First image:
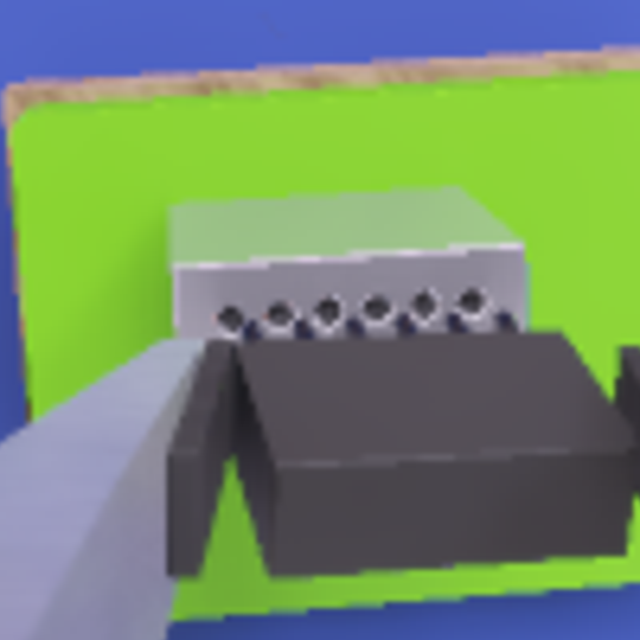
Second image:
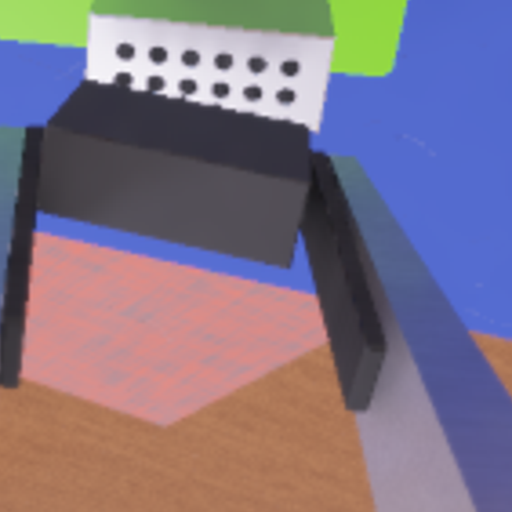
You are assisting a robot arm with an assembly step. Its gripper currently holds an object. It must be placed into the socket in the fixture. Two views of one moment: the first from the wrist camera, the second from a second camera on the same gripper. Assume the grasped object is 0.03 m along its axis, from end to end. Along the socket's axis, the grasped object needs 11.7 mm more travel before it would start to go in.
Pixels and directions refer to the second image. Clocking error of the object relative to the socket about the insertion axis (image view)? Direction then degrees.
CW 4.0 deg
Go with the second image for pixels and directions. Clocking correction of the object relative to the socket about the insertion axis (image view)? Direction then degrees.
CCW 4.0 deg
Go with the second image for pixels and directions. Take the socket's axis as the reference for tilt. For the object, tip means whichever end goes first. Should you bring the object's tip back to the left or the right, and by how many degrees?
The left, 5.1°
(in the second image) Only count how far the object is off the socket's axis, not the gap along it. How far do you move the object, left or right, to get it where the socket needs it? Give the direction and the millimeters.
1 mm right
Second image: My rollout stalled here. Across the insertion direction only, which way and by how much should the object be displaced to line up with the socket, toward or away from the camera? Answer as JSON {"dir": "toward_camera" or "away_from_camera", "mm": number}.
{"dir": "toward_camera", "mm": 1}
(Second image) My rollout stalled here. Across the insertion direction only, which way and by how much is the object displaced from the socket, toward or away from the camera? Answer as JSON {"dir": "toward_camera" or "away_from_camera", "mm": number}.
{"dir": "away_from_camera", "mm": 1}
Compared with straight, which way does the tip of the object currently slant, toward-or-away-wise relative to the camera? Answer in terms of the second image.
Away from the camera
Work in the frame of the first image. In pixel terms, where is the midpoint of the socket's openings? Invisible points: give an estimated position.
[353, 334]
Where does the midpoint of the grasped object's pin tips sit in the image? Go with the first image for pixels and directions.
[376, 347]
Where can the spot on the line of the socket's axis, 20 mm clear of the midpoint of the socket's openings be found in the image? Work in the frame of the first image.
[377, 382]
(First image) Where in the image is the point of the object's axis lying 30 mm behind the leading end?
[457, 512]
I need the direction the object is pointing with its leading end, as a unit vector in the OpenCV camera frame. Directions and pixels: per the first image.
[-0.20, -0.38, 0.90]
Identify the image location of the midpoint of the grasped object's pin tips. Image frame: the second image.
[195, 121]
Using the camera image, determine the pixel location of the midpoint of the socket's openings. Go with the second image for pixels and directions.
[205, 74]
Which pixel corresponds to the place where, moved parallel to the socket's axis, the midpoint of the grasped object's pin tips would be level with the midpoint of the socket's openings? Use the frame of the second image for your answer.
[198, 81]
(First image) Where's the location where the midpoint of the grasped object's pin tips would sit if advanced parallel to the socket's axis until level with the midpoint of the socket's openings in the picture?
[362, 321]
